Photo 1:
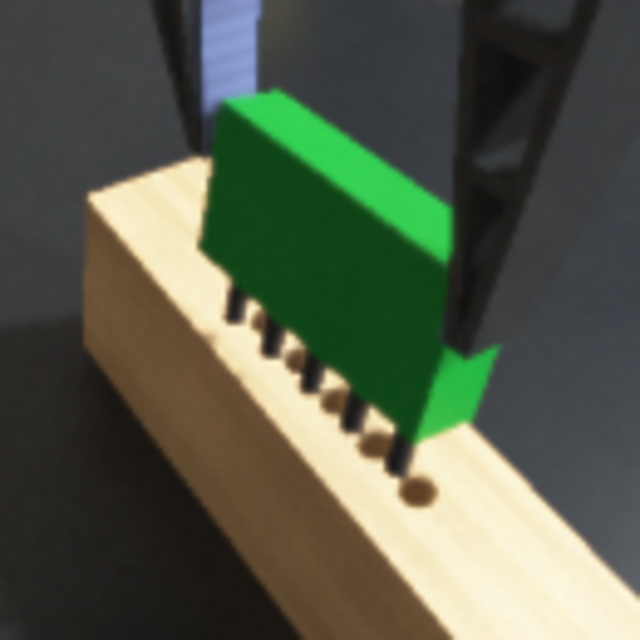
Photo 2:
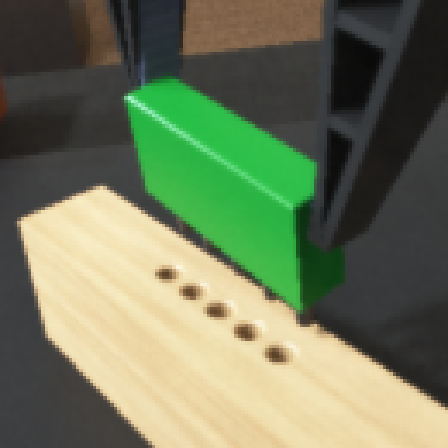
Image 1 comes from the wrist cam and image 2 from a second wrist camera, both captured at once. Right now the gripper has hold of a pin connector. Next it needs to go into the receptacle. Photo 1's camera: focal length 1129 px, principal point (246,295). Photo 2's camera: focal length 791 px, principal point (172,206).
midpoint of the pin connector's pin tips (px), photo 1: (309,389)
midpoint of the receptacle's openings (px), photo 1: (335,399)
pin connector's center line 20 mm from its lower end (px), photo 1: (342,253)
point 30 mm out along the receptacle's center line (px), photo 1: (383,230)
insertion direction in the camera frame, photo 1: [-0.12, 0.69, 0.71]
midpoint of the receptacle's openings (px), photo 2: (220,309)
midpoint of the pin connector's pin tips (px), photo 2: (242,270)
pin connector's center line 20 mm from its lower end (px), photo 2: (229,184)
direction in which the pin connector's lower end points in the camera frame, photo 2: [0.16, 0.74, 0.65]
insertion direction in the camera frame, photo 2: [0.12, 0.86, 0.49]
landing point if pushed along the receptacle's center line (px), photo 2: (244,296)
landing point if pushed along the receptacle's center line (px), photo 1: (302,417)
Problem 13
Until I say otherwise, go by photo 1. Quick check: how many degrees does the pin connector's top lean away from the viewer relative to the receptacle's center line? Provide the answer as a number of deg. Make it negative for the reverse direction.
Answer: +12
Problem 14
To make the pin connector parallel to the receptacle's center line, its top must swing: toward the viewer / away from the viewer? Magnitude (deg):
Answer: 12° toward
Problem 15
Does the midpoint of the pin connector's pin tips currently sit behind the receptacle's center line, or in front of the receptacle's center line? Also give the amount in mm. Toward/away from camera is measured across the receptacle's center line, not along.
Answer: 4 mm in front
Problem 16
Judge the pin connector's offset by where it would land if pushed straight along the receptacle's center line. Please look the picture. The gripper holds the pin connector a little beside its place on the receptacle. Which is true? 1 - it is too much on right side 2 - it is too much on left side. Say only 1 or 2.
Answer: 2
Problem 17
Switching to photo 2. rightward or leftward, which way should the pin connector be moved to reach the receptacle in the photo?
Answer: leftward
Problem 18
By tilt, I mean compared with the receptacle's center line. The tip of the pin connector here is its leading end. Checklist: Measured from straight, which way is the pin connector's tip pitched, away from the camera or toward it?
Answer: The tip is pitched 12° away from the camera.
